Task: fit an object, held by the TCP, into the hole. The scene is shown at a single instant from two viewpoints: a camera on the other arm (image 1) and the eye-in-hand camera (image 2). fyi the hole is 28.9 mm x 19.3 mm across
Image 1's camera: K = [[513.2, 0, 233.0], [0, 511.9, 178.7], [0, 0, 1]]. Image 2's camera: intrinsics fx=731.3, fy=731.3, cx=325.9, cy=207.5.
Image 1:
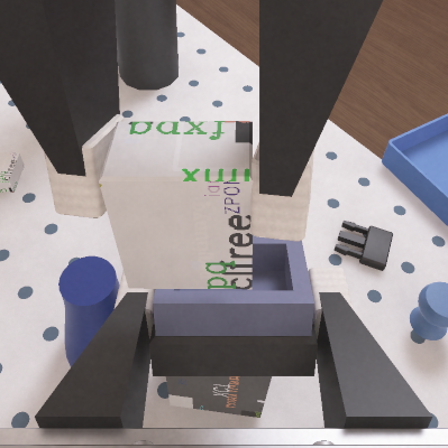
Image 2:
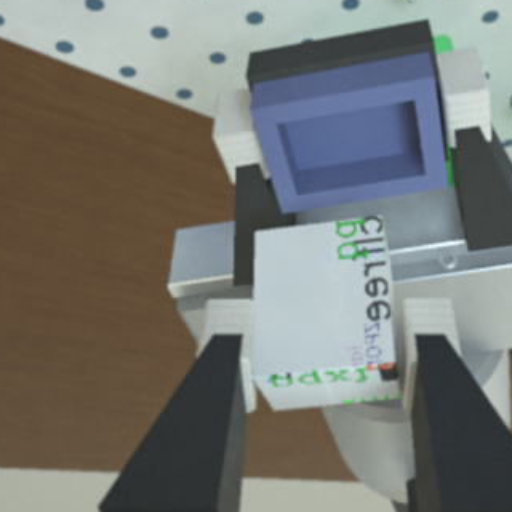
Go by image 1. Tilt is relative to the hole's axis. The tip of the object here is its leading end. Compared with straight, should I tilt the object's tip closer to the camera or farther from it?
Closer to the camera.

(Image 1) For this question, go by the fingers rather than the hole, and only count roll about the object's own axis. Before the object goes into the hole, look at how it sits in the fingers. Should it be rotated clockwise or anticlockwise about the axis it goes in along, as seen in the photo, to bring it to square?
It should be rotated clockwise.

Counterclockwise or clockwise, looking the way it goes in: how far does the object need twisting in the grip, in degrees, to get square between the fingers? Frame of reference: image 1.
clockwise, 10 degrees

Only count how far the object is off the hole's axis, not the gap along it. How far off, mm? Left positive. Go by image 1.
9.6 mm

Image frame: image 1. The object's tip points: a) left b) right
b

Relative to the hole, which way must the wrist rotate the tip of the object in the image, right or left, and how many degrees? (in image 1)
Left, 2 degrees

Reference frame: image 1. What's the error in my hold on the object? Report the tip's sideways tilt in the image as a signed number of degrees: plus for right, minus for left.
2°

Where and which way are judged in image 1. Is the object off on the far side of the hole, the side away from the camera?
No

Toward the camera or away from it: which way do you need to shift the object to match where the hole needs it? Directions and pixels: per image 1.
Away

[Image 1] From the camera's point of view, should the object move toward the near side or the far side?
Toward the far side.
